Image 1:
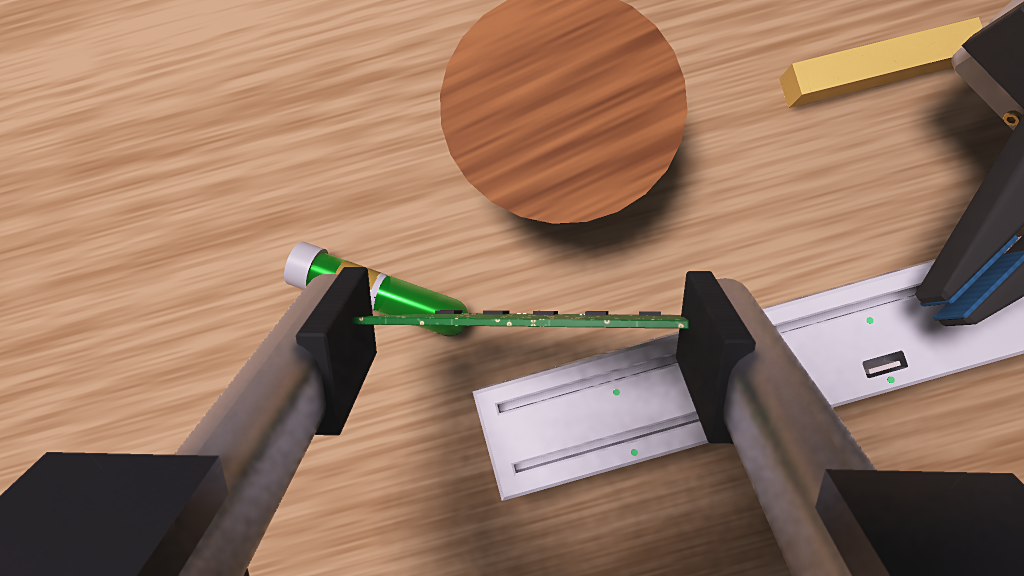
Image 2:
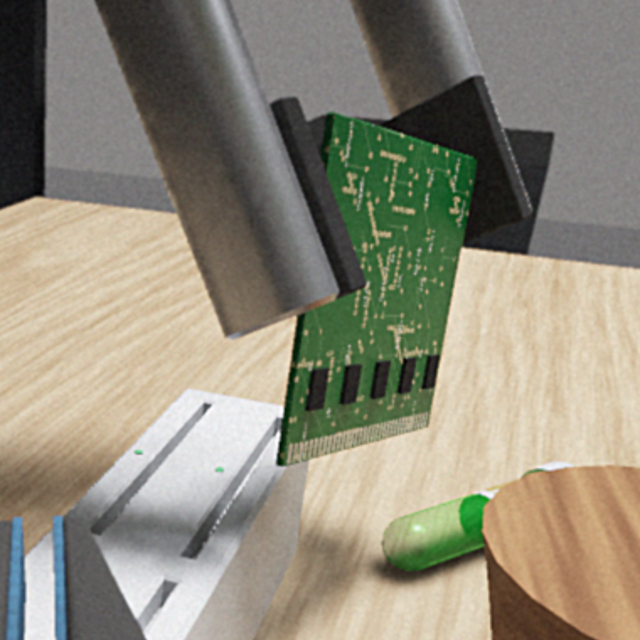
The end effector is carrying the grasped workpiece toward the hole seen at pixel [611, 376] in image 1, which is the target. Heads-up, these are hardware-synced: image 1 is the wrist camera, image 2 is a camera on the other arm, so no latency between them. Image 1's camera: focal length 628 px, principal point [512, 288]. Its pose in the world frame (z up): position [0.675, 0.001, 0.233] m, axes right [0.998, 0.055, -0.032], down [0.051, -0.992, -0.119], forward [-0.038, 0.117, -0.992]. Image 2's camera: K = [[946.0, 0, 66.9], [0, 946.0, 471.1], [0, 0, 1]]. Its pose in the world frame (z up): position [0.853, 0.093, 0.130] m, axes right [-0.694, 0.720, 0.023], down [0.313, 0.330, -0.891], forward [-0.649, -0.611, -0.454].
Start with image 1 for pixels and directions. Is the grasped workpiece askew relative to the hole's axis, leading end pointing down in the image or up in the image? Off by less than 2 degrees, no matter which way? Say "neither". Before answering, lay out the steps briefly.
Leading end at [556, 316]
50 mm back along its center line: [518, 321]
If it were straight, that would be at [565, 299]
The difference has a component of 21.0 px down in the image
At about 4.59 px/mm, that's 21.0 / 4.59 = 4.6 mm
Its rear end leans asin(4.6 / 50) = 5° that way, so its leading end points up in the image
=> up
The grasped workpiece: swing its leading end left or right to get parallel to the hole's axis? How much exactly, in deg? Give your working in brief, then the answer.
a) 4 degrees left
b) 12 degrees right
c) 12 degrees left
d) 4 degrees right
Leading end at [556, 316]
50 mm back along its center line: [518, 321]
If it were straight, that would be at [565, 299]
The difference has a component of 46.9 px left
At about 4.61 px/mm, that's 46.9 / 4.61 = 10.2 mm
Its rear end leans asin(10.2 / 50) = 12° that way, so its leading end points right
=> c
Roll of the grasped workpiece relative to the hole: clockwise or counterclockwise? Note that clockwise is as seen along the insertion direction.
clockwise
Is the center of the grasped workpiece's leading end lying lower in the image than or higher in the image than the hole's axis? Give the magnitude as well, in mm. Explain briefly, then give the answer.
Leading end at [556, 316], hole at [611, 376]
Gap along the axis ≈ 7.3 mm
Pushed straight in, it lands at [555, 318]
Its miss has a component of 58.7 px up in the image
Scale that way ≈ 3.29 px/mm
Offset = 58.7 / 3.29 = 17.8 mm
=> higher, 17.8 mm
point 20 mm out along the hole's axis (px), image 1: [621, 378]
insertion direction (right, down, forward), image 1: [0.03, 0.12, 0.99]
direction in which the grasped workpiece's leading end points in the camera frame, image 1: [0.23, 0.02, 0.97]
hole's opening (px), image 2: [241, 475]
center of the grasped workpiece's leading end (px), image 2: [361, 444]
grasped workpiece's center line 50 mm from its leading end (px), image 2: [403, 194]
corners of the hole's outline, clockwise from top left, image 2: [276, 414], [287, 416], [194, 556], [180, 553]
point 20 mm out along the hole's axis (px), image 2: [251, 386]
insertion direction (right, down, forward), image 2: [-0.02, 0.89, 0.45]
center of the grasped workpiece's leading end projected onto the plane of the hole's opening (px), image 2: [355, 475]
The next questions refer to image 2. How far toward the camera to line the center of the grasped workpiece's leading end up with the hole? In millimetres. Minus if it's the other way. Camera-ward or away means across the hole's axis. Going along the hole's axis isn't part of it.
7.7
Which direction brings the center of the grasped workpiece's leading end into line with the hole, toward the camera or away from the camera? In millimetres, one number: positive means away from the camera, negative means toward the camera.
-7.7
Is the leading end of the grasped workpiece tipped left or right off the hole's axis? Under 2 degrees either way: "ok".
ok
